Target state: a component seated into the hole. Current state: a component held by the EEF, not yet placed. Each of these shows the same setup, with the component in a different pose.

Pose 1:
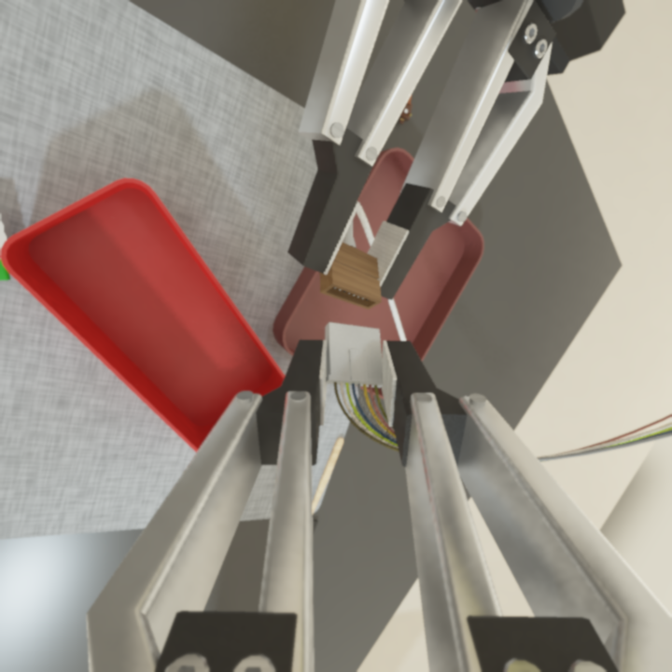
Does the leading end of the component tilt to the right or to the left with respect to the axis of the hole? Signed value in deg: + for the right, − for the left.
0
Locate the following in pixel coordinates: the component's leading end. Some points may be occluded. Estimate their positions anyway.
(352, 327)
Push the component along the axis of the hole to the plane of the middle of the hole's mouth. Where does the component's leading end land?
(351, 304)

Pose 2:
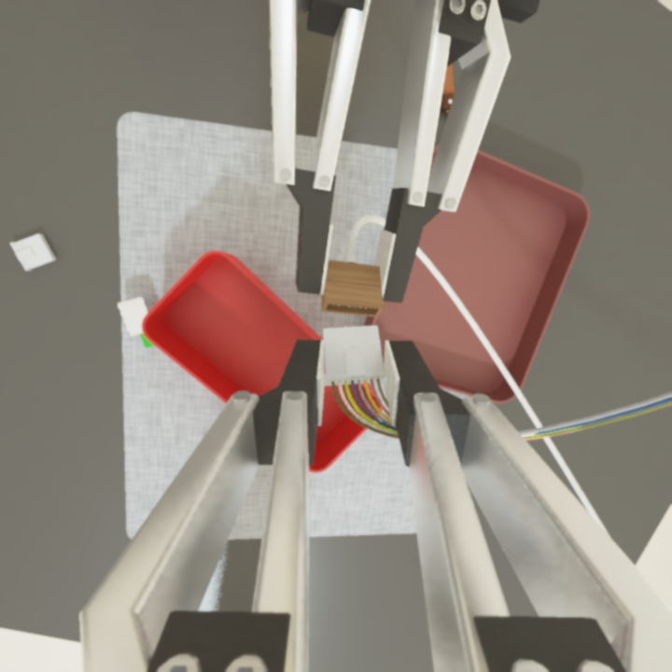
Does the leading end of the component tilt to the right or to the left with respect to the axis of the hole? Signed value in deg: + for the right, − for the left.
-3
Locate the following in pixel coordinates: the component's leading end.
(350, 330)
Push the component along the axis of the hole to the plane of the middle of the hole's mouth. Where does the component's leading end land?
(348, 308)

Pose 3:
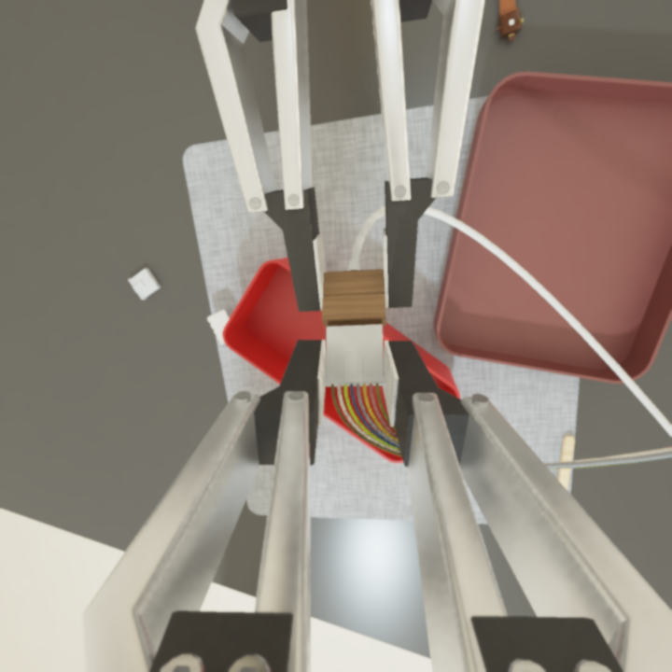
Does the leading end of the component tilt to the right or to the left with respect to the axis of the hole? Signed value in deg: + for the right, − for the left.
0
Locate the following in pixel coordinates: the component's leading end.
(354, 327)
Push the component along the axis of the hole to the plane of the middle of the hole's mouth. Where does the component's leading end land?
(354, 322)

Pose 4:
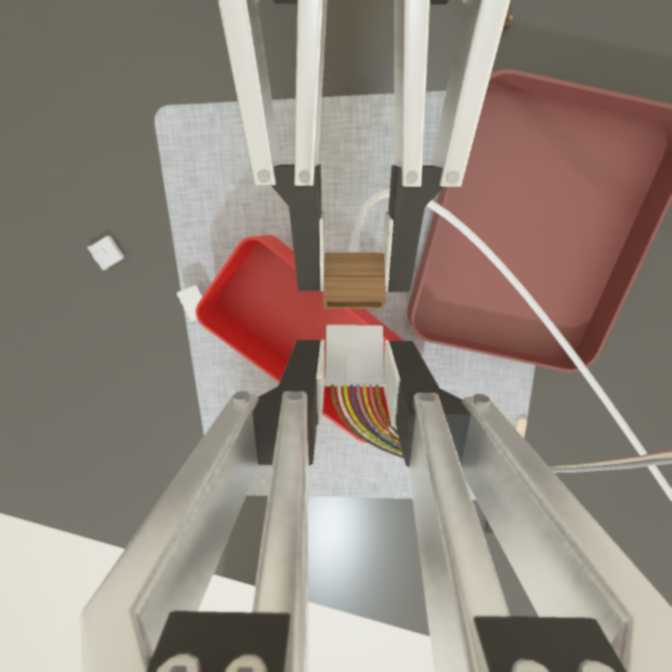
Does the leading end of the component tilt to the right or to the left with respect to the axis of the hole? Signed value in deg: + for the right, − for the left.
0
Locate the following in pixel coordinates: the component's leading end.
(354, 327)
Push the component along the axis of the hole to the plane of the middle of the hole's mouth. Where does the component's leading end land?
(354, 304)

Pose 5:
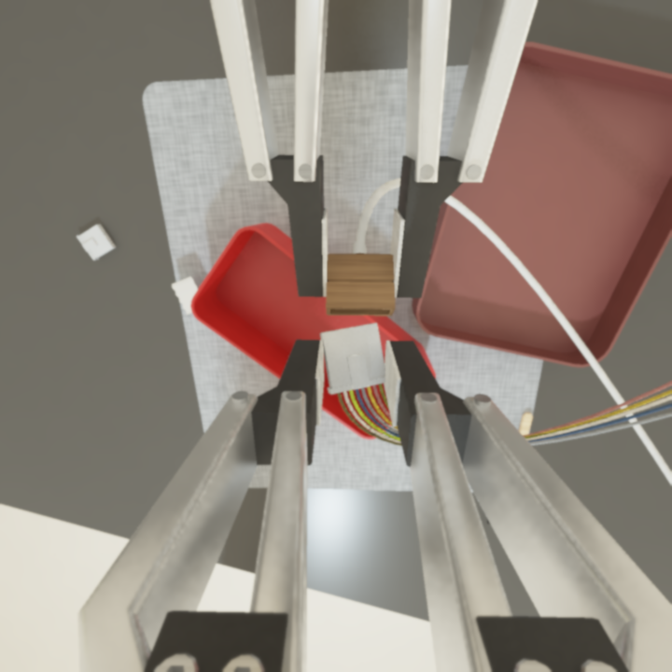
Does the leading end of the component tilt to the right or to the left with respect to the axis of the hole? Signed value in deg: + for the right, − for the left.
-10
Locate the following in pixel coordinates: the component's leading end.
(348, 327)
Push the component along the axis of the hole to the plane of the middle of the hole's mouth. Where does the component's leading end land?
(348, 317)

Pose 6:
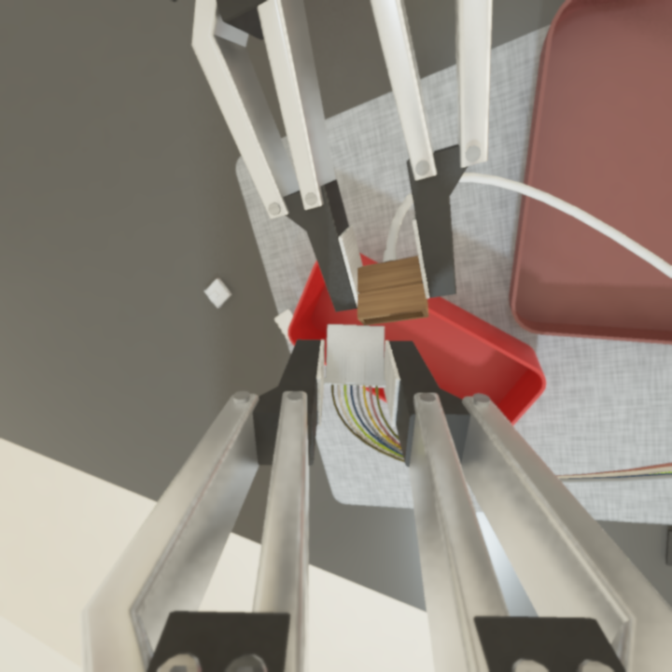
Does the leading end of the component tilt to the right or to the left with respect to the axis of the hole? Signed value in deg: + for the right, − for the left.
2
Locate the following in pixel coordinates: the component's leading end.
(355, 327)
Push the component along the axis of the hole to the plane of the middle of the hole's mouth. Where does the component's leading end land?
(355, 325)

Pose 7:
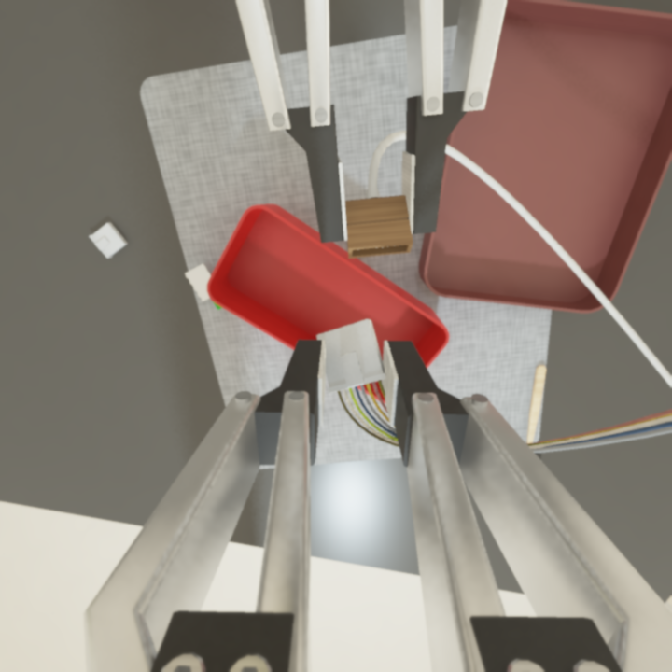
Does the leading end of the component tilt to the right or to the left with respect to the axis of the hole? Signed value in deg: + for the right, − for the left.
-9
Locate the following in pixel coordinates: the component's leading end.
(343, 327)
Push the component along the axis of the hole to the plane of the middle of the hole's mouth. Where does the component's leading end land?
(337, 261)

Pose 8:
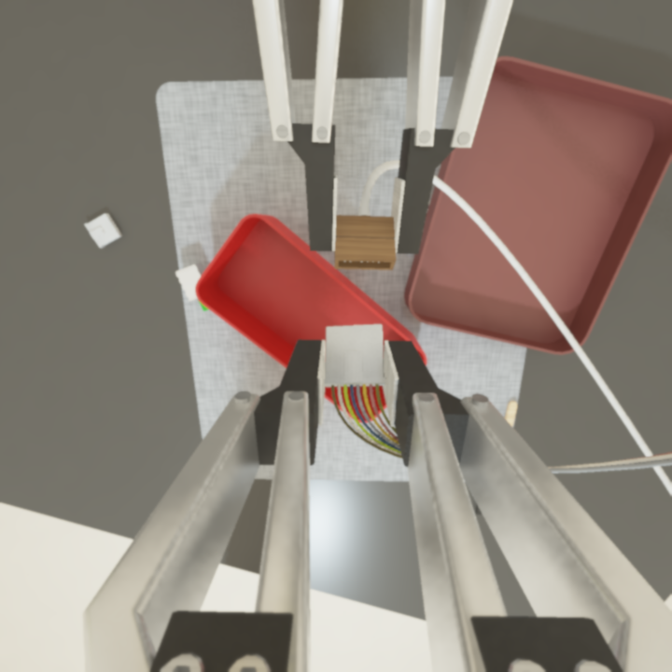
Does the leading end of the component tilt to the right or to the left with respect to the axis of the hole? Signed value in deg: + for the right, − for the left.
0
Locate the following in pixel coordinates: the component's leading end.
(354, 327)
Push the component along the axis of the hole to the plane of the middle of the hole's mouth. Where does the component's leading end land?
(354, 266)
